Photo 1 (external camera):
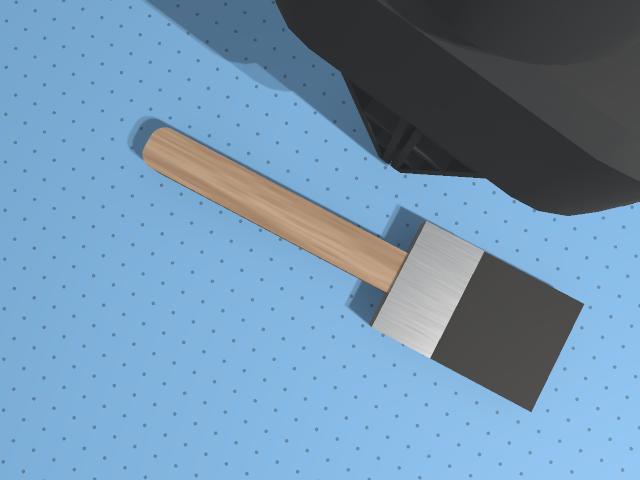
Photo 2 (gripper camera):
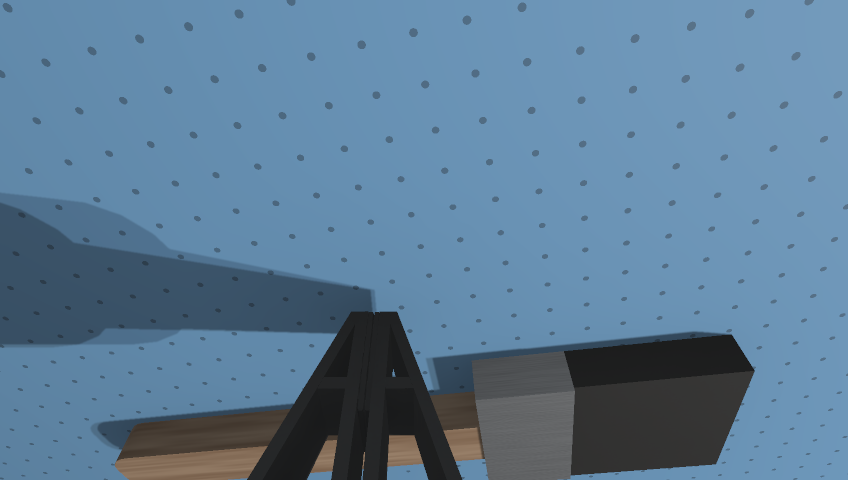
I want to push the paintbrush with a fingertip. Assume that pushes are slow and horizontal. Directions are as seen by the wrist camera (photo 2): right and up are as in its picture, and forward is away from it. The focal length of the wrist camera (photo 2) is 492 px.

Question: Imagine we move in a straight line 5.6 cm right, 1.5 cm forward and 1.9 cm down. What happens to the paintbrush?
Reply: It slides, and turns clockwise by about 10° (seen from above).
